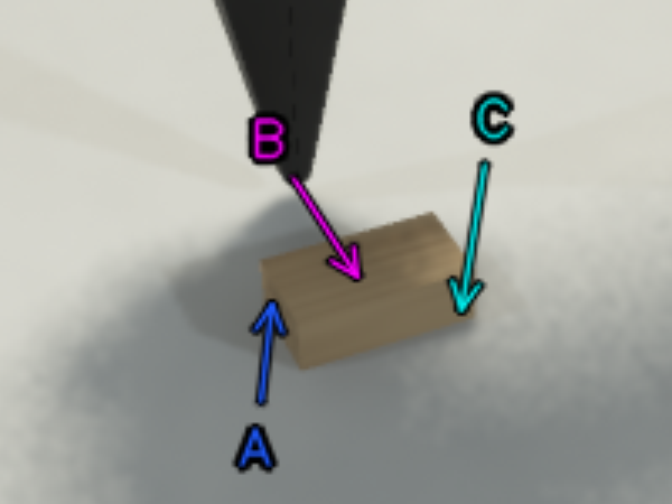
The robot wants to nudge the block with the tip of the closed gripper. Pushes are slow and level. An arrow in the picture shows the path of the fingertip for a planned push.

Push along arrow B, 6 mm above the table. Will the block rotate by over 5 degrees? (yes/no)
no
